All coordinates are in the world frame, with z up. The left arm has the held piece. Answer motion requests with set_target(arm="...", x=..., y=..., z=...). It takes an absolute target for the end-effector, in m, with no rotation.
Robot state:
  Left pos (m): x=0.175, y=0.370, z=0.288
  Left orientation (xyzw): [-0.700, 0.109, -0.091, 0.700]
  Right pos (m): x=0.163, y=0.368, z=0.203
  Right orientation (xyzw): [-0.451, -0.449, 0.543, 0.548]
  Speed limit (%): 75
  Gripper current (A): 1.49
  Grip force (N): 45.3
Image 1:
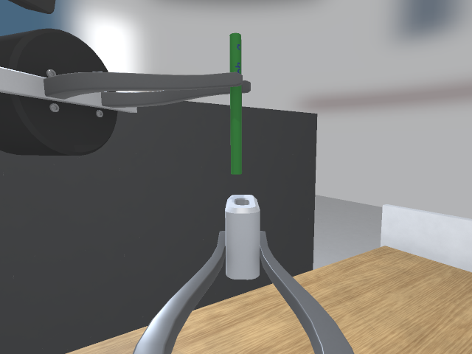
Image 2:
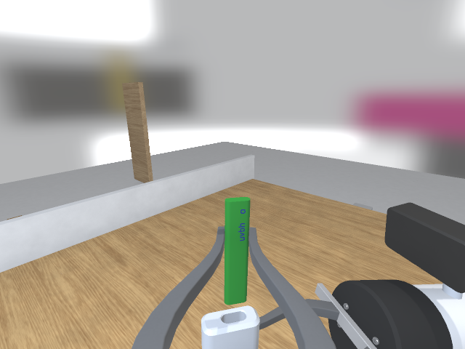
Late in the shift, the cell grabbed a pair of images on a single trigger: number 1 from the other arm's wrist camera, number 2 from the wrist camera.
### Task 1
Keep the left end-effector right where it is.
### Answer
set_target(arm="left", x=0.175, y=0.370, z=0.288)
